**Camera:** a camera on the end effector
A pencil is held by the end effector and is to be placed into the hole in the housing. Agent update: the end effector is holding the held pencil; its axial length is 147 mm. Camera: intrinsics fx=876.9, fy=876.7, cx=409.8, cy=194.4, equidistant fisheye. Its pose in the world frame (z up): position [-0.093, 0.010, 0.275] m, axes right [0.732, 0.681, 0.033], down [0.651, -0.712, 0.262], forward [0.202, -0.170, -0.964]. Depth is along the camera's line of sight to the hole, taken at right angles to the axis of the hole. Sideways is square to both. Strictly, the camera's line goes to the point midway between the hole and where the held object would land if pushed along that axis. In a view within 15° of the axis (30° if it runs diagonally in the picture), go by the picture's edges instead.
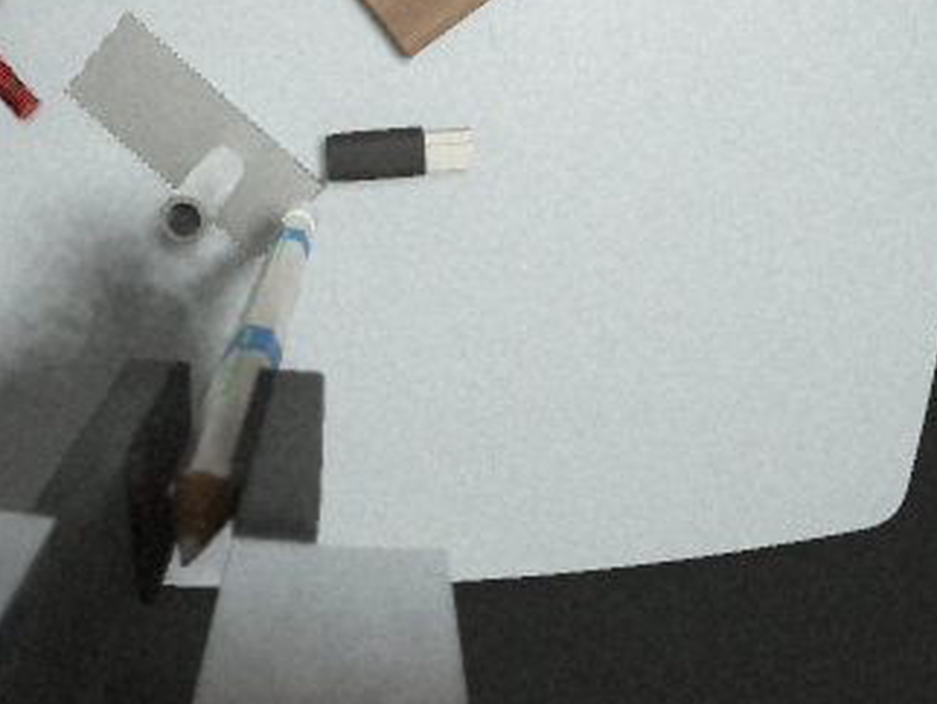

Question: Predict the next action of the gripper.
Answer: Tilt the pencil's back end 3.0° farther from the camera, pivoting on its leading end. Move the pencil 26.3 mm left and 16.1 mm farther from the camera. Then guide it straight in.

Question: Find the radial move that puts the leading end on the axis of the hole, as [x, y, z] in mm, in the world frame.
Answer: [-21.8, -21.8, 0.0]

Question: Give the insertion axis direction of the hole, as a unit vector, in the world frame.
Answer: [0.00, 0.00, -1.00]

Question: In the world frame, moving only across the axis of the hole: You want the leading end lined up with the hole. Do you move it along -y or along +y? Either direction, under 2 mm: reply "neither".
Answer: -y
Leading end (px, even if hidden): (301, 215)
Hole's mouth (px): (183, 220)
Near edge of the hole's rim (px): (191, 204)
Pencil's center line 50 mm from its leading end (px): (281, 273)
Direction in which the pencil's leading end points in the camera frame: [-0.04, -0.21, 0.98]
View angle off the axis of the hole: 21.1°
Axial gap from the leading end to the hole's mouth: 0.3 mm
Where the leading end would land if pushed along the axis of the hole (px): (301, 215)
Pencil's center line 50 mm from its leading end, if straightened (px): (280, 286)
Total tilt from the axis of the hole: 3.3°
